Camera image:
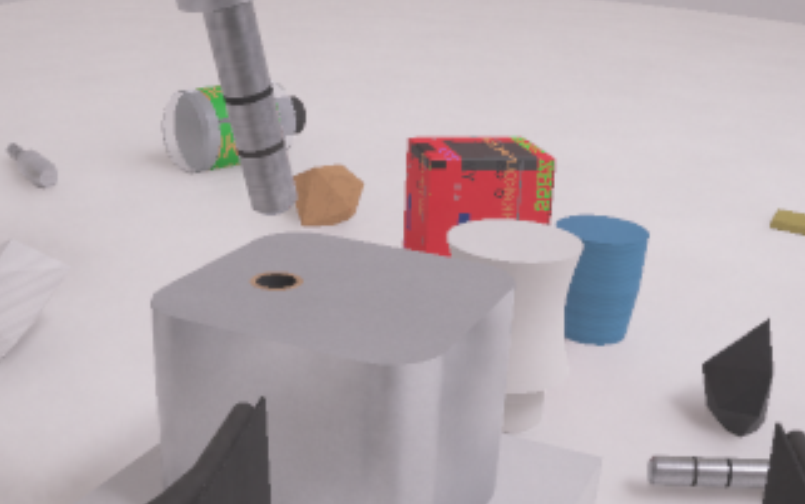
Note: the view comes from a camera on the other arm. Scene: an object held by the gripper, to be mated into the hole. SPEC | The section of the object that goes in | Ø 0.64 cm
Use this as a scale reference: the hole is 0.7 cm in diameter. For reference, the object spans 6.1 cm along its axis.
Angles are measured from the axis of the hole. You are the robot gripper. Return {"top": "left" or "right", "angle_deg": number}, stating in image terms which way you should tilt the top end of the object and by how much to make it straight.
{"top": "right", "angle_deg": 12}
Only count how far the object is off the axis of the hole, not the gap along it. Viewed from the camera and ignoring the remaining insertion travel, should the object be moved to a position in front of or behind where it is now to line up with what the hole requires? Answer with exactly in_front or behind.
behind
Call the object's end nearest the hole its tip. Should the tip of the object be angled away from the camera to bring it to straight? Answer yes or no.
no
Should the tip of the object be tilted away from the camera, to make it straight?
No
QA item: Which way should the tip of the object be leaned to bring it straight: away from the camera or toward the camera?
The tip should be leaned 10° toward the camera.
